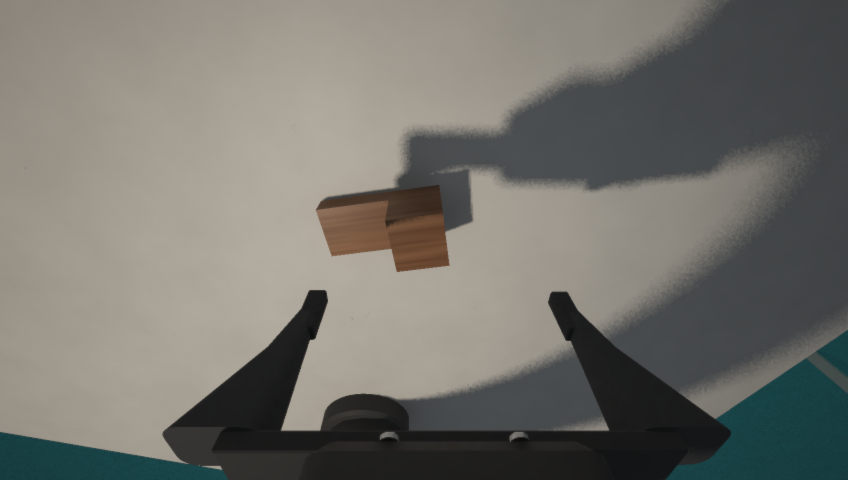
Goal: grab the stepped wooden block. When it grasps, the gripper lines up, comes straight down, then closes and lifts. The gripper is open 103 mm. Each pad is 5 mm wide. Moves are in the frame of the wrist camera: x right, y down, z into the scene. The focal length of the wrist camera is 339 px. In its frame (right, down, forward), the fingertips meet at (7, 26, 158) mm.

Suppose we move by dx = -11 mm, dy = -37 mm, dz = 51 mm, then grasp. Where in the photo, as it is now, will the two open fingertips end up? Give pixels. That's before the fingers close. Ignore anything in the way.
(333, 221) and (500, 223)

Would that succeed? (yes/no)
yes
